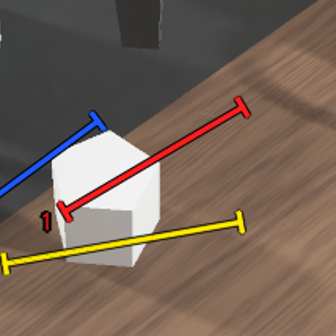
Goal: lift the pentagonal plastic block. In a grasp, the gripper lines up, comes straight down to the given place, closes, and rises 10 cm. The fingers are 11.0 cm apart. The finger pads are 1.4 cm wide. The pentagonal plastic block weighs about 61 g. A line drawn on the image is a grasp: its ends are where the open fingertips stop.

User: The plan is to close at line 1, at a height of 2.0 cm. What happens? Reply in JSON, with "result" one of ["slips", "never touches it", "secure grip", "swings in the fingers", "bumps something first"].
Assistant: {"result": "bumps something first"}
